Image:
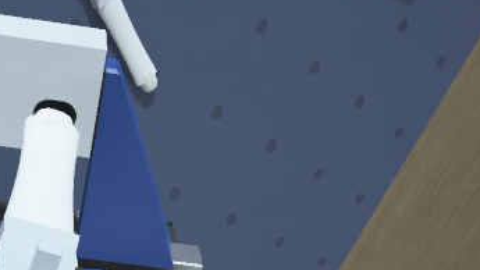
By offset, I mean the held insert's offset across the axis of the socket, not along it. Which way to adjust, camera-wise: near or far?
Far.

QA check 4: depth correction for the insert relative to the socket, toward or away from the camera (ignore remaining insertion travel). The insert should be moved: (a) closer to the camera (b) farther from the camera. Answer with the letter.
b

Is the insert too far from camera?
No

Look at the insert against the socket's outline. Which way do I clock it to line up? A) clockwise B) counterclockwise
B
